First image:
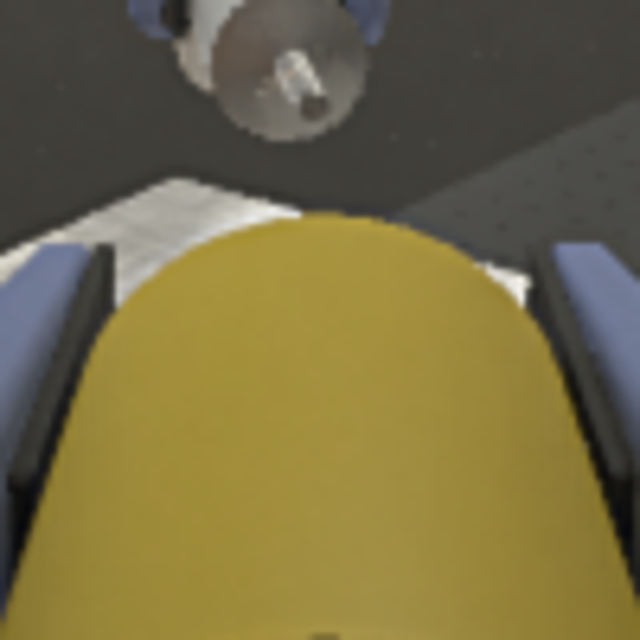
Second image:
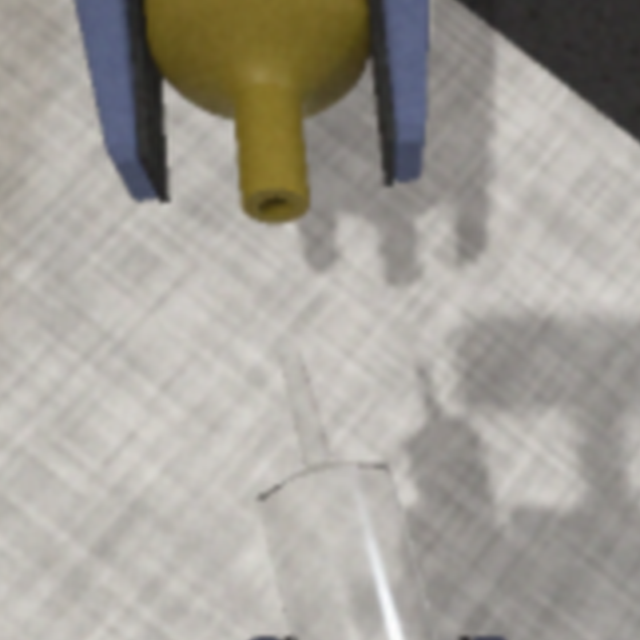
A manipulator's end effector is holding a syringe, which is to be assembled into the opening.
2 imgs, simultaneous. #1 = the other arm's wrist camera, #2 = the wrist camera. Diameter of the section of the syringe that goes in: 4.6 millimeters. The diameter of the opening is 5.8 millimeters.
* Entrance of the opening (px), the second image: [276, 207]
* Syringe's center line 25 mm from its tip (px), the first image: [284, 56]
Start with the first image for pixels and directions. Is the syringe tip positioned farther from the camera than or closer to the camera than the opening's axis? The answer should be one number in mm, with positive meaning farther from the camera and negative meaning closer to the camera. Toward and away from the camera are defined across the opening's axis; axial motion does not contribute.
-8
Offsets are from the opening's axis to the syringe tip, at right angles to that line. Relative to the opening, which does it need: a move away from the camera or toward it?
away
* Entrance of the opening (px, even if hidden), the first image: [320, 275]
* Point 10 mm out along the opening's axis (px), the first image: [320, 233]
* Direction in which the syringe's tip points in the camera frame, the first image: [0.16, 0.24, -0.96]
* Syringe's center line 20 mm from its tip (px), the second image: [322, 479]
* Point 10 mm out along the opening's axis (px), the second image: [280, 262]
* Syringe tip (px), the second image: [290, 356]
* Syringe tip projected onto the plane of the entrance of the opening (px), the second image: [275, 180]
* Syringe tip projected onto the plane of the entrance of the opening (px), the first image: [312, 202]
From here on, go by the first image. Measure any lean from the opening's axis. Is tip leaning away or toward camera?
toward
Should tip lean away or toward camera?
away
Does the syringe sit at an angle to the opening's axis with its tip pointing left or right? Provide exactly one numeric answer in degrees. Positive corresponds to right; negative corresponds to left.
9.2
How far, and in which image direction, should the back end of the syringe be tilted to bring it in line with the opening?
9.2° to the right
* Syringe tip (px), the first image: [313, 106]
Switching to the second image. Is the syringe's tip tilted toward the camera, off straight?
Yes.
